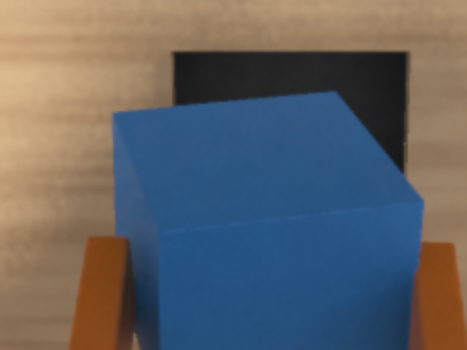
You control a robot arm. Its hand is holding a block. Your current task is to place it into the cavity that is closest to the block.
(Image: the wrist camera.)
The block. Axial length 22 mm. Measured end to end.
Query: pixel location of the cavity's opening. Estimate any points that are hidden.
(290,143)
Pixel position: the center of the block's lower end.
(224,182)
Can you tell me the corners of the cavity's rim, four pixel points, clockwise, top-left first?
(170,51), (410,50), (405,232), (176,232)
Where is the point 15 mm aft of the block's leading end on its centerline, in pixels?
(267,263)
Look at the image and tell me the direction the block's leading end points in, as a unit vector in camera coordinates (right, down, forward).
[-0.26, -0.40, 0.88]
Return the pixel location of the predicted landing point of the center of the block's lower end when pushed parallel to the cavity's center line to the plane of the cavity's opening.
(229,142)
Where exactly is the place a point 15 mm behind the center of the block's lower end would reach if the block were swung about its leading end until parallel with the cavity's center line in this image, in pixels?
(217,246)
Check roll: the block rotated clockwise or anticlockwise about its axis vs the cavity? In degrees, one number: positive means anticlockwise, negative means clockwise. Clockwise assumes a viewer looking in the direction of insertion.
-1.0
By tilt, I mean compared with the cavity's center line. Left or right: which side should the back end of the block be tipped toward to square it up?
Left
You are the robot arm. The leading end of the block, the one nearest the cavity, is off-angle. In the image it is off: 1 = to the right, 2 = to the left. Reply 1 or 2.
2
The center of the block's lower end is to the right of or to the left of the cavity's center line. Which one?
left
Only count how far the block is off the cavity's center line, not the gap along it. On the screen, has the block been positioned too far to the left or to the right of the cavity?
It has been positioned too far to the left.
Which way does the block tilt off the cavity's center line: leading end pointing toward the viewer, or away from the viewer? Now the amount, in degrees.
6.7° toward
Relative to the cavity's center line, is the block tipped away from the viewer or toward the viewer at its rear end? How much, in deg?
6.7° away
